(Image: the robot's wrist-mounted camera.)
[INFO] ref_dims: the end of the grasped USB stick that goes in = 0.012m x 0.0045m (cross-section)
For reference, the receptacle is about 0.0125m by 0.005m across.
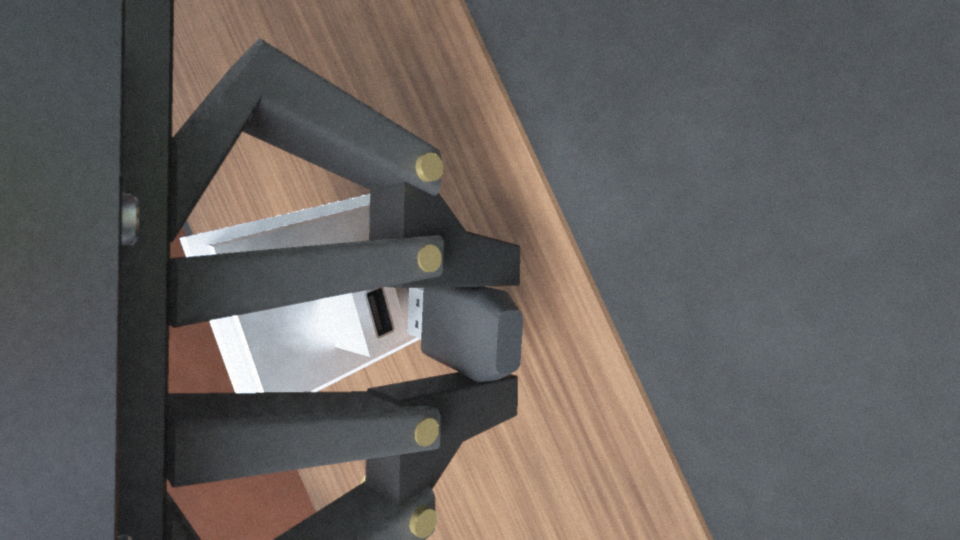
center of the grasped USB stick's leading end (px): (415, 309)
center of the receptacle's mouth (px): (380, 311)
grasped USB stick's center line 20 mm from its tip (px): (454, 323)
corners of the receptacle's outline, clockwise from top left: (365, 293), (381, 287), (393, 329), (378, 337)
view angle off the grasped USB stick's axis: 27 deg
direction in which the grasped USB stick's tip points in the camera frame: [-0.54, -0.08, 0.84]
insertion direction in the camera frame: [-0.68, -0.01, 0.73]

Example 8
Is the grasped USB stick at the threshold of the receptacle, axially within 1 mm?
no
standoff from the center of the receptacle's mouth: 11.3 mm
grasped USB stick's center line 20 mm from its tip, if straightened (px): (467, 316)
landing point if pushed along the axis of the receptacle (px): (391, 306)

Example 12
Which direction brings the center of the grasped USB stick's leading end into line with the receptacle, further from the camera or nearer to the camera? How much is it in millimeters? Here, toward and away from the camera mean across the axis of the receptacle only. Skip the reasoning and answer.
3.4 mm nearer

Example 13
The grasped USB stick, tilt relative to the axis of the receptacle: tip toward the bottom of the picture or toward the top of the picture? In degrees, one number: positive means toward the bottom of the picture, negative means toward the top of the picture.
-5

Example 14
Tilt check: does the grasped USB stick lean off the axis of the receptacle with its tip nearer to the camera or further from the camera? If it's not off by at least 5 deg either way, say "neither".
further

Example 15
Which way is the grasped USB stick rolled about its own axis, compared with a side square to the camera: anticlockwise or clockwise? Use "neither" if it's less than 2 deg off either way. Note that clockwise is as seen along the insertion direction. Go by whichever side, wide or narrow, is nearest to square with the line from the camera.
anticlockwise

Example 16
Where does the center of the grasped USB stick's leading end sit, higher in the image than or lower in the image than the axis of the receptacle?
higher

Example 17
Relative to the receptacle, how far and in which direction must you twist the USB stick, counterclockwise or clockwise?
Twist it 18° counterclockwise.

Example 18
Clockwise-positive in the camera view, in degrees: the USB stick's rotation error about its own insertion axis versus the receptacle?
18°
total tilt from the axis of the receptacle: 11 deg
